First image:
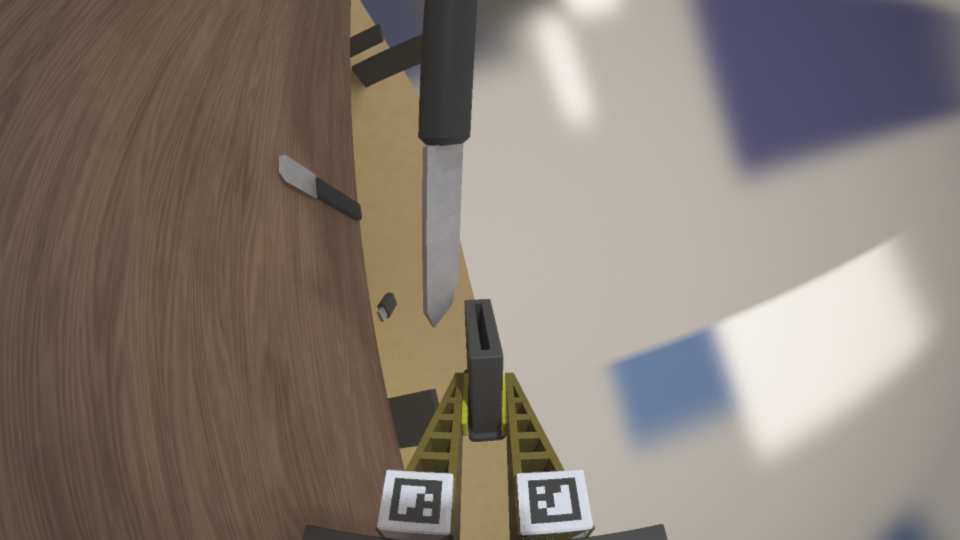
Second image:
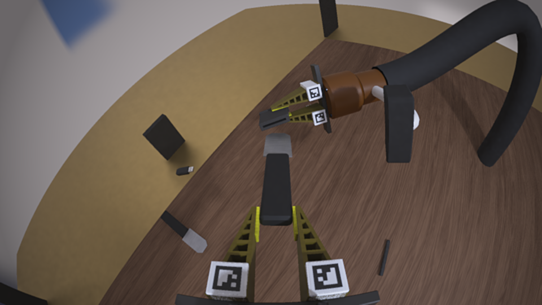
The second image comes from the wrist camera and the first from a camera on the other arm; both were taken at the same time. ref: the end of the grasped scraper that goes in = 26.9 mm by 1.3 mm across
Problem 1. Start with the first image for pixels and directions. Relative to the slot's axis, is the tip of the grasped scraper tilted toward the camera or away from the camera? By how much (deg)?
1° toward
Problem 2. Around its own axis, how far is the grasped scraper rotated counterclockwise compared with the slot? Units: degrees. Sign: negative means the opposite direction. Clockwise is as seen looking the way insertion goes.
-21
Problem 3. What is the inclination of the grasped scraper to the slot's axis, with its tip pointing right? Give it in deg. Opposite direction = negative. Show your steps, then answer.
Tip at [442, 315]
50 mm back along its center line: [445, 153]
If it were straight, that would be at [433, 153]
The difference has a component of 11.7 px right
At about 3.68 px/mm, that's 11.7 / 3.68 = 3.2 mm
Its rear end leans asin(3.2 / 50) = 4° that way, so its tip points left
So: -4
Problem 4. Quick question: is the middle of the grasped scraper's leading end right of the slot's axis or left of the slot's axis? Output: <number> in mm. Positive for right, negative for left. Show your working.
Tip at [442, 315], slot at [481, 324]
Gap along the axis ≈ 3.9 mm
Pushed straight in, it lands at [443, 326]
Its miss has a component of 38.0 px left
Scale that way ≈ 3.1 px/mm
Offset = 38.0 / 3.1 = 12.3 mm
So: -12.3
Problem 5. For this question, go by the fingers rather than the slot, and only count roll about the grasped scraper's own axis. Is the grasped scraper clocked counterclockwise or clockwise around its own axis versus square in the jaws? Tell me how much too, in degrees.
0°
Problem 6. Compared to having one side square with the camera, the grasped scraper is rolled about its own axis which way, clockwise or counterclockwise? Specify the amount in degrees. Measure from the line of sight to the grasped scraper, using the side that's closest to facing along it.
21° clockwise
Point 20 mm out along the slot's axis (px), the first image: [480, 267]
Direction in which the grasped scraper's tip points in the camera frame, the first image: [-0.05, 0.92, 0.39]
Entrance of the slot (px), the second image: [274, 122]
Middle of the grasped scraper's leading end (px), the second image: [278, 133]
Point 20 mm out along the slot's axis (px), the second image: [274, 130]
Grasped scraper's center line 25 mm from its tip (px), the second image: [277, 143]
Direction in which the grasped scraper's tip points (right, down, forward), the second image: [0.03, -0.49, 0.87]
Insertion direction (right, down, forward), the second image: [0.00, -0.54, 0.84]
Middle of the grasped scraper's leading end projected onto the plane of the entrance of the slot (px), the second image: [278, 131]
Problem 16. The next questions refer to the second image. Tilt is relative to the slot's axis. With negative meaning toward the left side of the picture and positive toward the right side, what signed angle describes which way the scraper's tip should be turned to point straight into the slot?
-2°
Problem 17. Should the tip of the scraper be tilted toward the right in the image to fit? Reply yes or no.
no
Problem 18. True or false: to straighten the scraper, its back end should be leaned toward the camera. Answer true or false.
false
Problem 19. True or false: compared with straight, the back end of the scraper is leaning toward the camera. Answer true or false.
true
